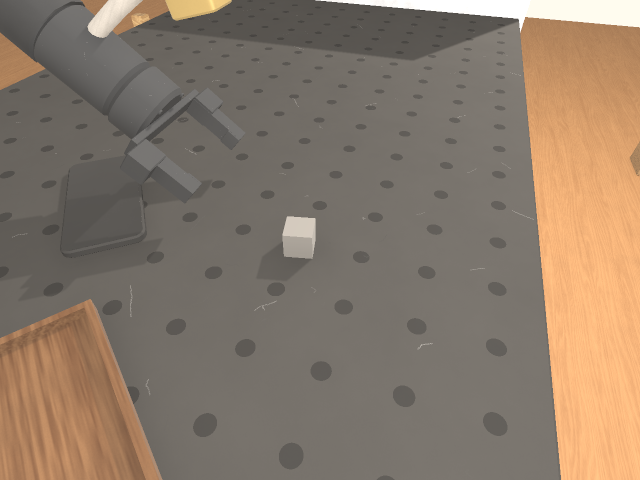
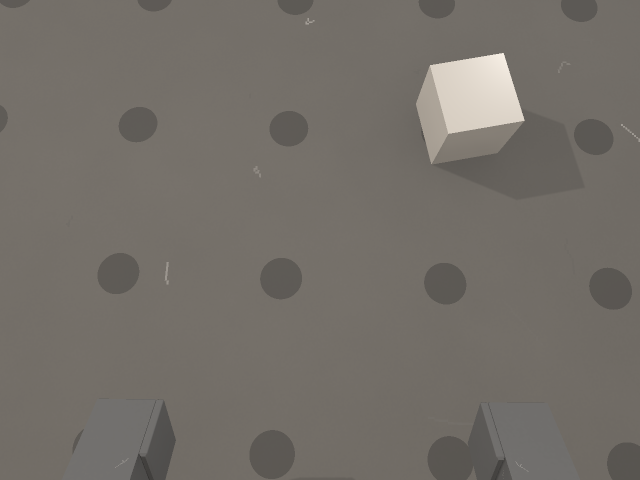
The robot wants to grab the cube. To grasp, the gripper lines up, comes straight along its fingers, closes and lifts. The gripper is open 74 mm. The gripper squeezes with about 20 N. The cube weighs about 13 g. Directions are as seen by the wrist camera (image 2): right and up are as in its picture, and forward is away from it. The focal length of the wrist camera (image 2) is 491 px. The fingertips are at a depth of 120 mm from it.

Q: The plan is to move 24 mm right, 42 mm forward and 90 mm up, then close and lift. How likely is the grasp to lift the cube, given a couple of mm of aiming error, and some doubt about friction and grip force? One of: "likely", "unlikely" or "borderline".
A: borderline

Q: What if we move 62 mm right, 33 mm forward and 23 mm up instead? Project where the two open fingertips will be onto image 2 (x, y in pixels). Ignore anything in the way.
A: (401, 308) and (639, 309)

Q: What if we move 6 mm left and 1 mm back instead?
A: (144, 421) and (449, 424)

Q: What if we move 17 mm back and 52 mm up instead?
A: (146, 200) and (498, 202)
